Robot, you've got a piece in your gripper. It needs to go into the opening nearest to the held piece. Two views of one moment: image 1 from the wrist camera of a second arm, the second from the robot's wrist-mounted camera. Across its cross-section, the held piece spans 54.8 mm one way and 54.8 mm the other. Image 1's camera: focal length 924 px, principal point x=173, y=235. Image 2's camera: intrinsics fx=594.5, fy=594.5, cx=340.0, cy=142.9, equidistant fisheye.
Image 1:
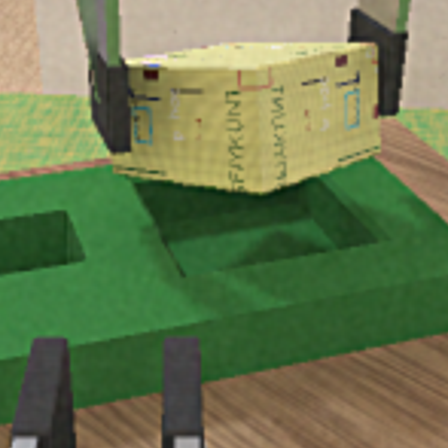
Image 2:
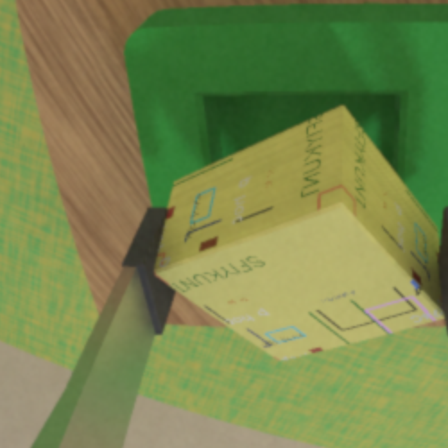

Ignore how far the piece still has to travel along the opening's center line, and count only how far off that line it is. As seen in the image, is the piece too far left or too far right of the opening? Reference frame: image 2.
Too far right
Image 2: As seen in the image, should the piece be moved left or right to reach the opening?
Left
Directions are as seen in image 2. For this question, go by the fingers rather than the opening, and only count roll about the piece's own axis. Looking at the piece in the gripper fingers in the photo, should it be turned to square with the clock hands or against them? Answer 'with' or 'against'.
with
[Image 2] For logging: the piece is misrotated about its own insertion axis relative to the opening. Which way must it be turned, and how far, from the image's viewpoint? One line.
clockwise 30 degrees
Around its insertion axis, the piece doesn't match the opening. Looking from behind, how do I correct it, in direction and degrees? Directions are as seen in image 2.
Clockwise by 30°
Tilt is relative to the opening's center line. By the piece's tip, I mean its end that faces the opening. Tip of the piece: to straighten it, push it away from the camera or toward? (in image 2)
Away
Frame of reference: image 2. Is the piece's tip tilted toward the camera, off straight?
Yes.
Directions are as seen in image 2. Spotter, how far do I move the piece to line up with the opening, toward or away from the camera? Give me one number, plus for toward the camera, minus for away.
-3 mm
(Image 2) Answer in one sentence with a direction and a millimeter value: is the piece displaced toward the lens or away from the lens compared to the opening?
It is displaced 3 mm toward the lens.
